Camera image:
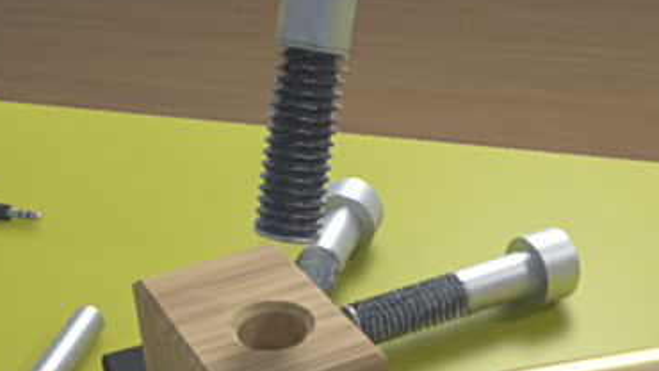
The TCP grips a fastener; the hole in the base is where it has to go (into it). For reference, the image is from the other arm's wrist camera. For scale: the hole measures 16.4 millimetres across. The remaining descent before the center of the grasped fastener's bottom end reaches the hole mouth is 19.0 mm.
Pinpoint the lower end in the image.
(286, 236)

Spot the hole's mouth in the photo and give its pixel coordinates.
(271, 324)

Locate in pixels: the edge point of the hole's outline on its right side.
(306, 322)

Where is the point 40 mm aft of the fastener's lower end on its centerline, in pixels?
(312, 48)

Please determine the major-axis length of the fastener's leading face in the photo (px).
64 px

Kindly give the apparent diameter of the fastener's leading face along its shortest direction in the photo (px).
13 px

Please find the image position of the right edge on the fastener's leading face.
(318, 240)

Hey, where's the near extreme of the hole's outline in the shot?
(272, 345)

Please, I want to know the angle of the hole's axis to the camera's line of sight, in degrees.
55.6 degrees

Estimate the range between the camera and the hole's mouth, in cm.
24.1 cm

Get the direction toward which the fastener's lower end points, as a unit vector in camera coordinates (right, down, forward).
[-0.15, 0.92, 0.36]

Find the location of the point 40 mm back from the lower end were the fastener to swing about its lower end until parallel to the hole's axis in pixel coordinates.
(277, 59)

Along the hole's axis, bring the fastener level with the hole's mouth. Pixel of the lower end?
(290, 307)

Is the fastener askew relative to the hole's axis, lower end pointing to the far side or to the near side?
Near side

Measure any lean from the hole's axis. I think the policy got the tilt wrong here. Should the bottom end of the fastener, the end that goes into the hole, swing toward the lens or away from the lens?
away

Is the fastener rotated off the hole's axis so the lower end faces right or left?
Left

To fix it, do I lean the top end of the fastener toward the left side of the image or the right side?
Left side

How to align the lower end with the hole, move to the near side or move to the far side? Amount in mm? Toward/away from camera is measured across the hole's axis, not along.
Near side, 7 mm

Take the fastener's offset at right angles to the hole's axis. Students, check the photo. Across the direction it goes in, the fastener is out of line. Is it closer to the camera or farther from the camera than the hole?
Farther

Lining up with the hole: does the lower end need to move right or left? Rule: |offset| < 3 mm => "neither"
Left

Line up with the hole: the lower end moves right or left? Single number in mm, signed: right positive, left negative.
-5
